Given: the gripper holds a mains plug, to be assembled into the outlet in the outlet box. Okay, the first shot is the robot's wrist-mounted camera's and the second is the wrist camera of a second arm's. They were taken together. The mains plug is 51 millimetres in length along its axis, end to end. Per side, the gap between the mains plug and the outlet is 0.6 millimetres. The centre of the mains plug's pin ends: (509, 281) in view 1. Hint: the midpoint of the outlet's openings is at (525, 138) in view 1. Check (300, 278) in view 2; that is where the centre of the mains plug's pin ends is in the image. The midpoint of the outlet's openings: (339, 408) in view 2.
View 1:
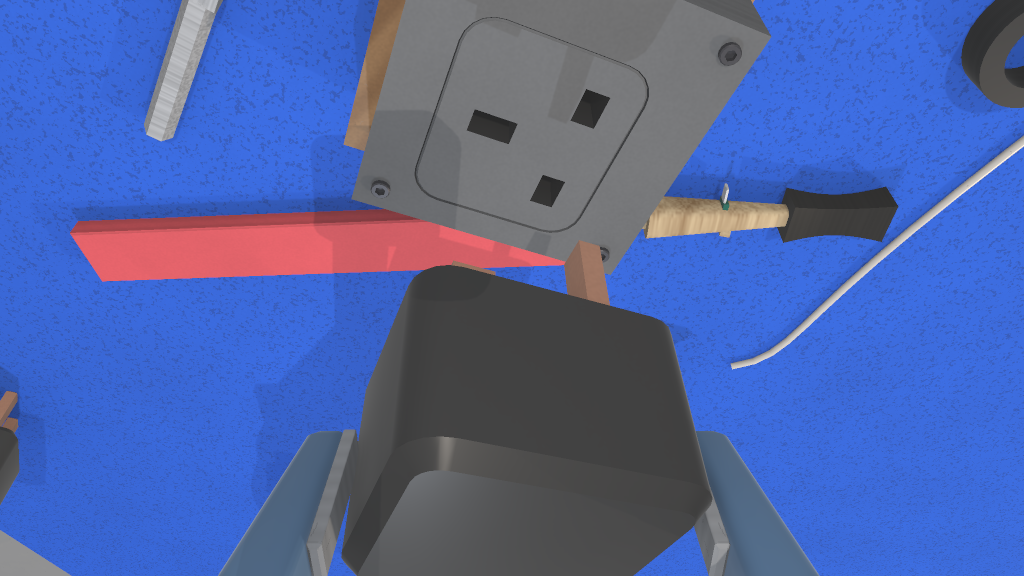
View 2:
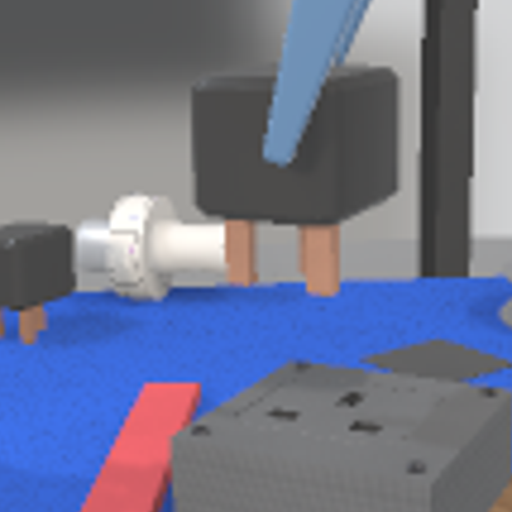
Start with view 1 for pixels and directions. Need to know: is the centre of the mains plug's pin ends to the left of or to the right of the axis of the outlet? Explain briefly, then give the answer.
Leading end at (509, 281), outlet at (525, 138)
Gap along the axis ≈ 32.6 mm
Pushed straight in, it lands at (510, 177)
Its miss has a component of 14.8 px left
Scale that way ≈ 4.69 px/mm
Offset = 14.8 / 4.69 = 3.2 mm
=> left
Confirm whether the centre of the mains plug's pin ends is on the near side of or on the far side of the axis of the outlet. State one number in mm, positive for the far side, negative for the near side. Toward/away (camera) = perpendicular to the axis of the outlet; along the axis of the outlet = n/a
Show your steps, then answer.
View 1: leading end at (509, 281), outlet at (525, 138)
View 2: leading end at (300, 278), outlet at (339, 408)
Let g be the gap along the axis, d the offset away from view 1's camera, and s the offset to the right in view 1
s ≈ -3.2 mm
In view 1 it looks 25.9 mm out along the axis: 0.54 g + 0.84 d + 0.02 s = 25.9
In view 2 it looks 31.9 mm out along the axis: 0.94 g + 0.02 d - 0.35 s = 31.9
Solving: g = 32.5 mm, d = 10.0 mm
=> 10.0
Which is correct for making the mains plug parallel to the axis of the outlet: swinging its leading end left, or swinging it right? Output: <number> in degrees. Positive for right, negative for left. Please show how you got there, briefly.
Leading end at (509, 281)
50 mm back along its center line: (518, 543)
If it were straight, that would be at (504, 543)
The difference has a component of 13.7 px right
At about 7.46 px/mm, that's 13.7 / 7.46 = 1.8 mm
Its tail end leans asin(1.8 / 50) = 2° that way, so its leading end points left
=> 2
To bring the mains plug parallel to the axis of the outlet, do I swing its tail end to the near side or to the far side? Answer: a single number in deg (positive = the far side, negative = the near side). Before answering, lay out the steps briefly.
Leading end at (509, 281)
50 mm back along its center line: (518, 543)
If it were straight, that would be at (504, 543)
The difference has a component of 0.3 px to the far side
At about 3.31 px/mm, that's 0.3 / 3.31 = 0.1 mm
Its tail end leans asin(0.1 / 50) = 0° that way
=> 0
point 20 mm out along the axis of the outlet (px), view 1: (526, 197)
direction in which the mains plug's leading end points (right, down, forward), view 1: [-0.03, -0.71, 0.70]
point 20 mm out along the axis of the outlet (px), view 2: (339, 331)
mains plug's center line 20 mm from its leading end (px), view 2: (299, 198)
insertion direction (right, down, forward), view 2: [-0.03, 0.95, 0.30]
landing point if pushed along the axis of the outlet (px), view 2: (302, 403)
